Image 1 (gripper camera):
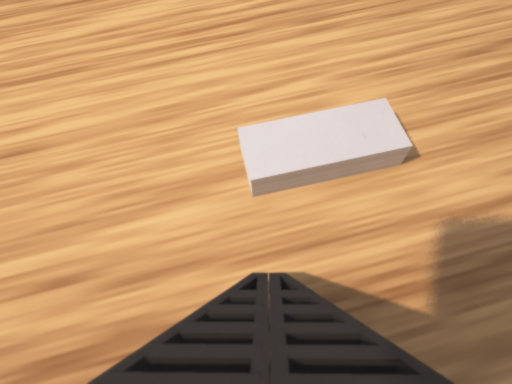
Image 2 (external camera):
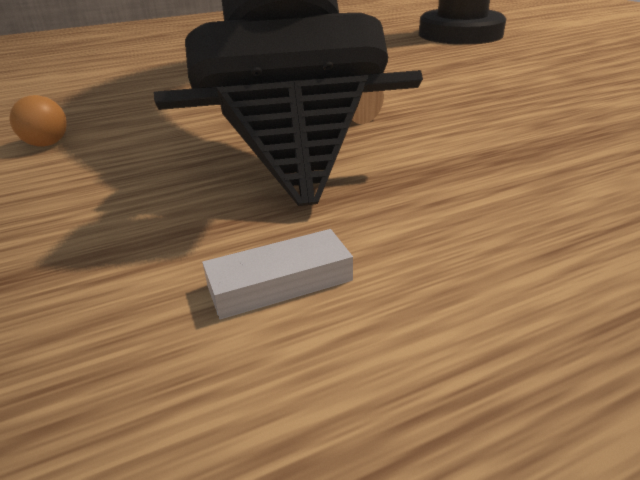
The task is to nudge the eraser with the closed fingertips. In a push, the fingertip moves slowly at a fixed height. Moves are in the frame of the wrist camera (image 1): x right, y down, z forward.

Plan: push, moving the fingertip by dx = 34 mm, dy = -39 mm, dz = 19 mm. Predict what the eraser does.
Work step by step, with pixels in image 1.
The push goes from (268, 278) to (364, 149).
In image 1, it goes mostly up.
The center of mass is at (320, 146).
The push's line passes right of the center of mass.
Pushing up, right of the center of mass, turns it counterclockwise.
Answer: It slides, and turns counterclockwise by about 15° (seen from above).

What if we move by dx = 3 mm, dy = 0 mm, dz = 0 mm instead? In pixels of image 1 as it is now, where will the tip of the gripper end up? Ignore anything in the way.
(279, 278)

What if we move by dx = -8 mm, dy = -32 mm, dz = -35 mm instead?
(229, 151)

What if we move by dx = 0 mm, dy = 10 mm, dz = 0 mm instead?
(269, 312)
